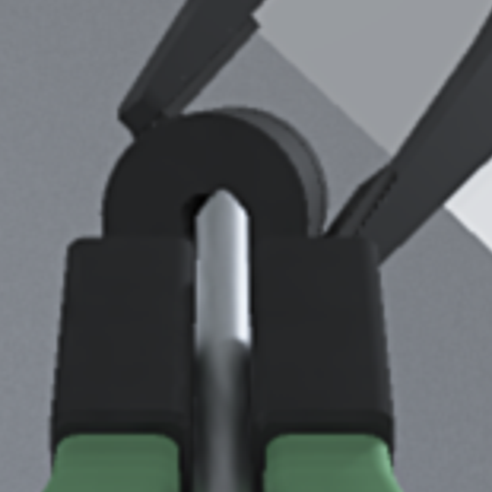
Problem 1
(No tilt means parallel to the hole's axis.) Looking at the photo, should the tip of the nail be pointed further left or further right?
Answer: It should be pointed further right.
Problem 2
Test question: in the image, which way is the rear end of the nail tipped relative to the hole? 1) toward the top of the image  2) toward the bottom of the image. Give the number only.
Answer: 2
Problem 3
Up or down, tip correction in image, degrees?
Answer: Down 20°
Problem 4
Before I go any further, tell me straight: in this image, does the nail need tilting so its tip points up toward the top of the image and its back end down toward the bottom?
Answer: No
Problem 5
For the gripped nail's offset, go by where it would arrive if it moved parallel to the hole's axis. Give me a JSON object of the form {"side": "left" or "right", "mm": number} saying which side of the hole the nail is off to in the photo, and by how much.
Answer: {"side": "right", "mm": 3.4}
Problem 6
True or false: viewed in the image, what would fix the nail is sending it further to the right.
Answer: False
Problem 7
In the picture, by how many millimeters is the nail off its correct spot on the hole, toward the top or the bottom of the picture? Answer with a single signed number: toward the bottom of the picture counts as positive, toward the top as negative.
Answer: -3.0 mm
